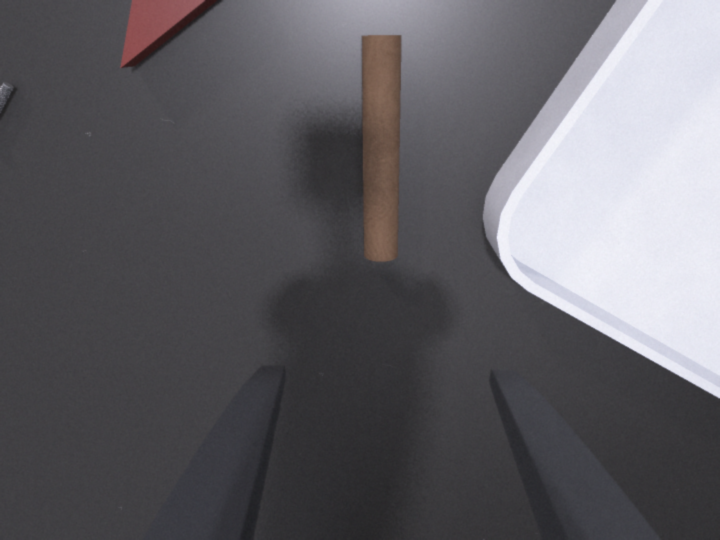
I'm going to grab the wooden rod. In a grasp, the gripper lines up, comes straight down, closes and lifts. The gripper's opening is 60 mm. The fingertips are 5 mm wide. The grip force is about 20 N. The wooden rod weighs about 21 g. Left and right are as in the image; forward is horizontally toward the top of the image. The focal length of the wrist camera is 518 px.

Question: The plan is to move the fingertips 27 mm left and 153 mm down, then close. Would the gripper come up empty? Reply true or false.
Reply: true

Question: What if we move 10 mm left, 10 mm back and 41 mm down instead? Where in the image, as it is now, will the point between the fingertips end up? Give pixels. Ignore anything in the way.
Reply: (354, 330)

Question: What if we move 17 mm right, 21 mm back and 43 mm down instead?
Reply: (424, 353)

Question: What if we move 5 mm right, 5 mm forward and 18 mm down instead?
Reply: (400, 328)

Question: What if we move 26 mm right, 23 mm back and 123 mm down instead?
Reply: (425, 273)

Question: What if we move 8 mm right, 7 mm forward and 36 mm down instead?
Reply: (406, 294)

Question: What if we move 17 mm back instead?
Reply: (386, 420)

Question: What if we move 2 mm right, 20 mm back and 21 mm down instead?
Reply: (390, 387)

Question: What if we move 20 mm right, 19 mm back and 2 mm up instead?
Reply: (453, 430)
